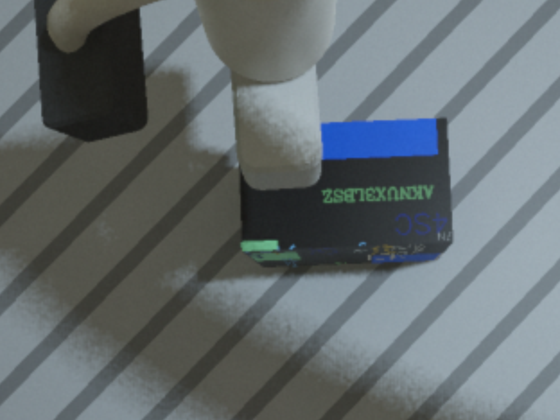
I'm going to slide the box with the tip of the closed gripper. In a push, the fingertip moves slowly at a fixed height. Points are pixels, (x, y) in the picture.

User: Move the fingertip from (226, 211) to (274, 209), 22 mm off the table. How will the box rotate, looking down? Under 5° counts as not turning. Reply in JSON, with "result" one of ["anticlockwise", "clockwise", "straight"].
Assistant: {"result": "straight"}
